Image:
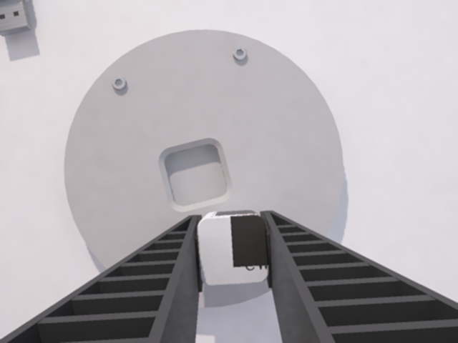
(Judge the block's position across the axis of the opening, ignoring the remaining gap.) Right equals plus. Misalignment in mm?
13.9 mm

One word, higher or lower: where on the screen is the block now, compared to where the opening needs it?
lower

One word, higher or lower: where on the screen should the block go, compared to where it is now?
higher

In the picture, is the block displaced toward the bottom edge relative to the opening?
Yes

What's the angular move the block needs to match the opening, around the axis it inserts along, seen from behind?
11 degrees counterclockwise

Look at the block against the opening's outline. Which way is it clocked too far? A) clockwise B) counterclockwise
A

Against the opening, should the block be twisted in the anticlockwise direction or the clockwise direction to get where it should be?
anticlockwise

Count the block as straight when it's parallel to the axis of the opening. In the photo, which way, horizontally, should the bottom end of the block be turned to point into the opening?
Left
